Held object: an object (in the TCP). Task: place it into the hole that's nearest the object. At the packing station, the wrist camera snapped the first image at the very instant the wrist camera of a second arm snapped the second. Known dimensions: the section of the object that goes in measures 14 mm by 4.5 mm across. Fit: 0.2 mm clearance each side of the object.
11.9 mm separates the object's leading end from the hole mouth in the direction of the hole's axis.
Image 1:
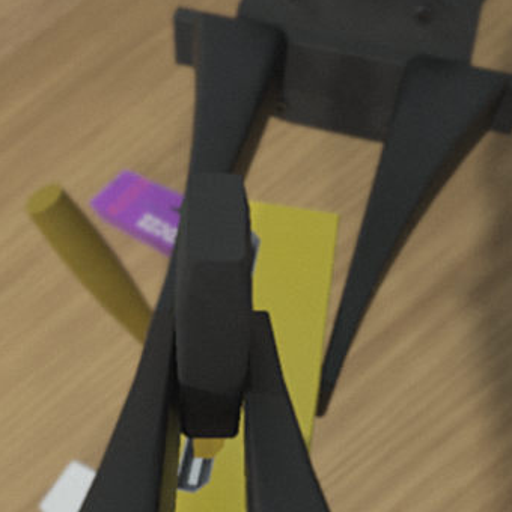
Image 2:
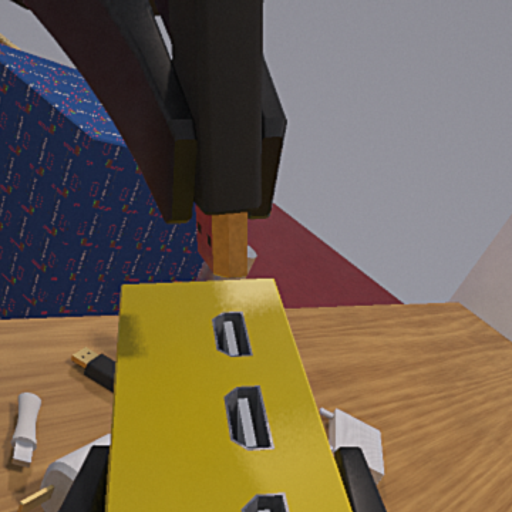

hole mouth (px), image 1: (199, 452)
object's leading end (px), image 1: (209, 417)
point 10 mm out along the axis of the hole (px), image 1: (199, 422)
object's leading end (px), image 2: (219, 262)
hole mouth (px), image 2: (230, 333)
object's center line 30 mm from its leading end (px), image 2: (213, 8)
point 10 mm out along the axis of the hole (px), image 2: (230, 273)
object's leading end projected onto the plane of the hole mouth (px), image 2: (220, 333)
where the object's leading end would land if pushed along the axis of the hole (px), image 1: (208, 454)
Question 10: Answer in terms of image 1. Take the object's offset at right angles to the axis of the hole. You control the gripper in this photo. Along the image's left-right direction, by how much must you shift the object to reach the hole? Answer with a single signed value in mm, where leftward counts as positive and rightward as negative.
+1.7 mm
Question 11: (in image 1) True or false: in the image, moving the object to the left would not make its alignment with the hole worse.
True
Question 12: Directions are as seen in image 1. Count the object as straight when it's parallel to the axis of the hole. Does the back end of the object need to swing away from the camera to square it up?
Yes
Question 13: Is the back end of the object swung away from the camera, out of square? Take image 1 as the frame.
No
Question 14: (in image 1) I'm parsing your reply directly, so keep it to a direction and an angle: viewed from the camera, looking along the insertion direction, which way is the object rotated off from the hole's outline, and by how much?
counterclockwise 10°
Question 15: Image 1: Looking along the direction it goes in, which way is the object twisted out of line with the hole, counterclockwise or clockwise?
It's twisted 10° counterclockwise out of line.
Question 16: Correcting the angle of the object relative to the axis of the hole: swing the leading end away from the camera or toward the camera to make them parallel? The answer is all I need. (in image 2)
away
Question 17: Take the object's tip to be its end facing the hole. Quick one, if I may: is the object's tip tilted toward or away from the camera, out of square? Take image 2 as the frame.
Toward
